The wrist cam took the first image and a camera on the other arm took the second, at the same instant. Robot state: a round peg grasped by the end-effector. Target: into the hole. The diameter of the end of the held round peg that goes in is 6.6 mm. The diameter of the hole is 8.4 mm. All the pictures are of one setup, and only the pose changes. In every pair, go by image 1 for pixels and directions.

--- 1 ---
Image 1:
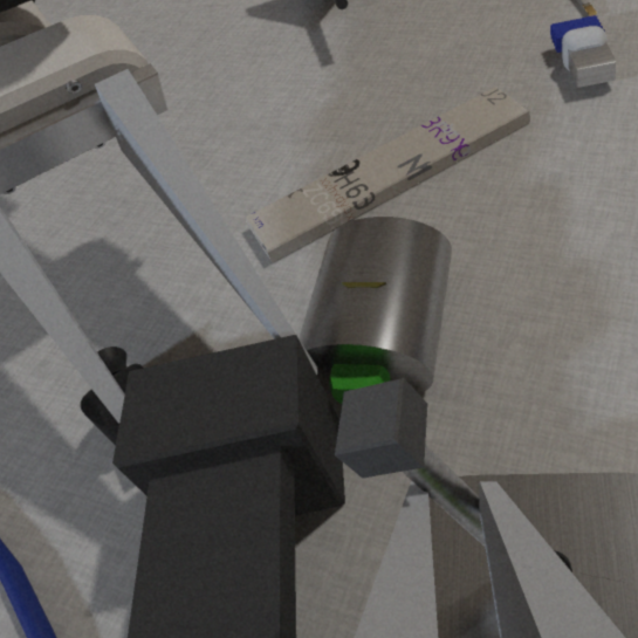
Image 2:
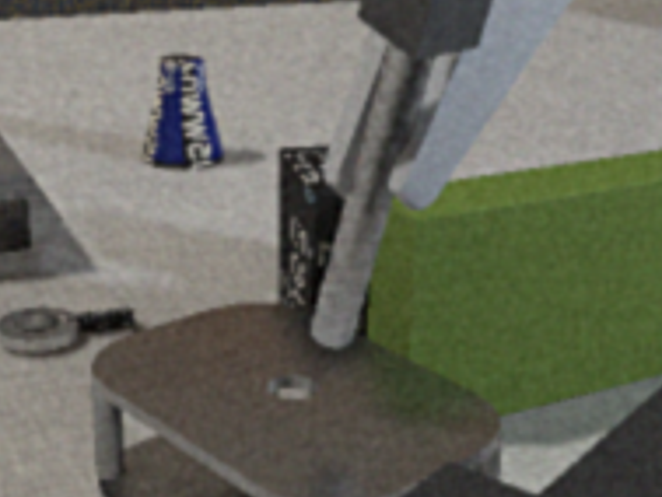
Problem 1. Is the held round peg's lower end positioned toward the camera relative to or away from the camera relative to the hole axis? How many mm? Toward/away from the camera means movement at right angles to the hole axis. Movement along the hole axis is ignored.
0.6 mm away

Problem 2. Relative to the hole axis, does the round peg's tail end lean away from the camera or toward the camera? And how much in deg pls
2.5° away

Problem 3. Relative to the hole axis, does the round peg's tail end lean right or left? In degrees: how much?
17.4° left

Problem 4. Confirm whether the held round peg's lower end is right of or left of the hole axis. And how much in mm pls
8.7 mm left
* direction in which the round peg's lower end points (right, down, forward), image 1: [0.46, 0.64, 0.62]
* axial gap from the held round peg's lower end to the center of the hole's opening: 12.8 mm

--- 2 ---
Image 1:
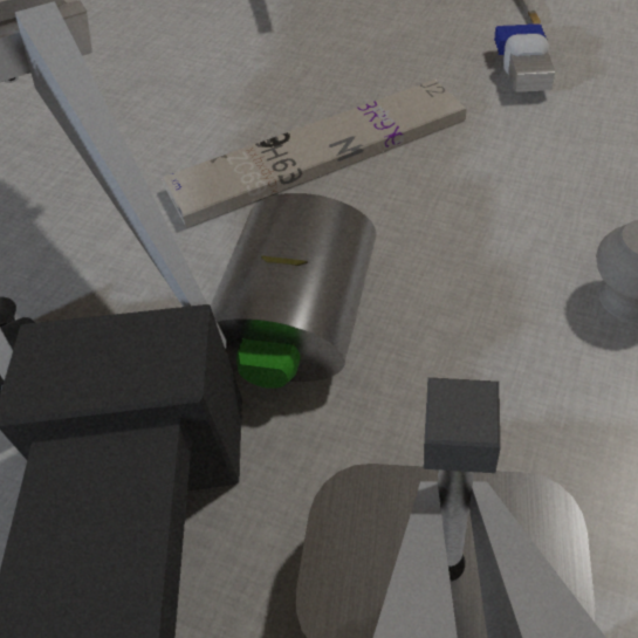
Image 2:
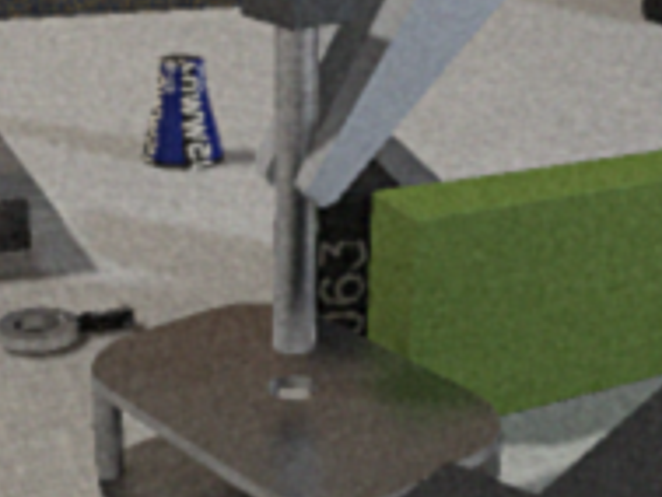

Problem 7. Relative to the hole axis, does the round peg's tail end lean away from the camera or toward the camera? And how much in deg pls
0.0°

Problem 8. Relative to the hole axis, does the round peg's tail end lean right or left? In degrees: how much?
0.3° right

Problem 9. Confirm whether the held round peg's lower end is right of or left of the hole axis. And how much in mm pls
0.1 mm left
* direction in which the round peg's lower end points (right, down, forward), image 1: [-0.01, 0.69, 0.73]
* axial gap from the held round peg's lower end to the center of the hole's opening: 7.7 mm

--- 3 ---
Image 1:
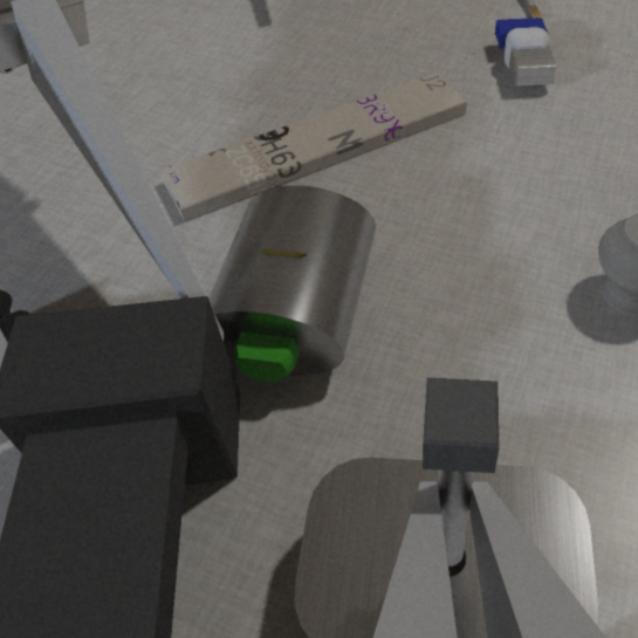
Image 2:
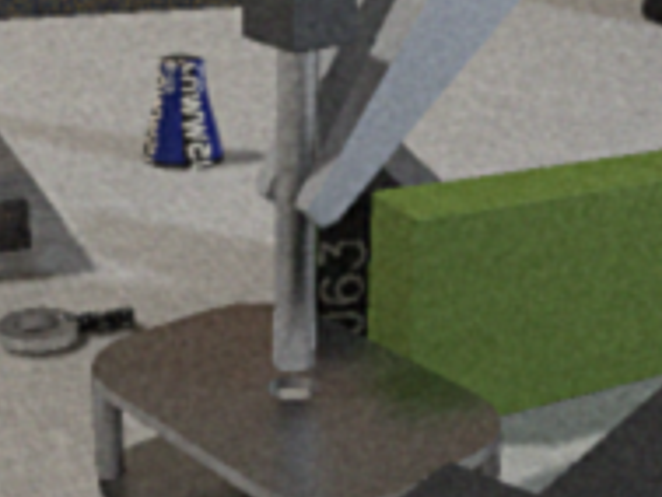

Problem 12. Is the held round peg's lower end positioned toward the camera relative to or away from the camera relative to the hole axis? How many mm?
0.1 mm toward

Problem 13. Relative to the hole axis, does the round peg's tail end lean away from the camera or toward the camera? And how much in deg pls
0.0°

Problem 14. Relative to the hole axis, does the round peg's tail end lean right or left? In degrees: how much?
0.1° left

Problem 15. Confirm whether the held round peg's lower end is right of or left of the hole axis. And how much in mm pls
0.0 mm
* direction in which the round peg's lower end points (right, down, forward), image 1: [0.00, 0.69, 0.73]
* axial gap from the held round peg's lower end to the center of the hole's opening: 4.5 mm
